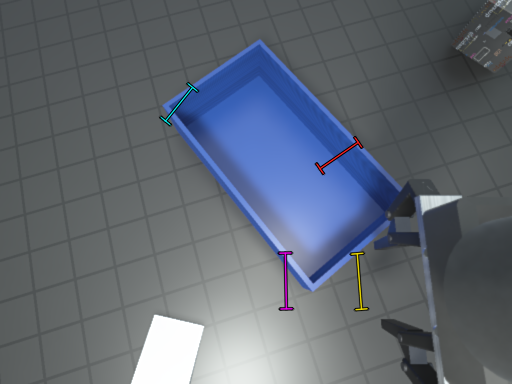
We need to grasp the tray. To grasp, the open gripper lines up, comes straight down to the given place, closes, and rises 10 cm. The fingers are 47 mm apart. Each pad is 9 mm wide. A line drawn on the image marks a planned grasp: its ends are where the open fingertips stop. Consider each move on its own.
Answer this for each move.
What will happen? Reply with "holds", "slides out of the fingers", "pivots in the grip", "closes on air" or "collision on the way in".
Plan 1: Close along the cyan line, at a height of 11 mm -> closes on air
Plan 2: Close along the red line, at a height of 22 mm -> holds
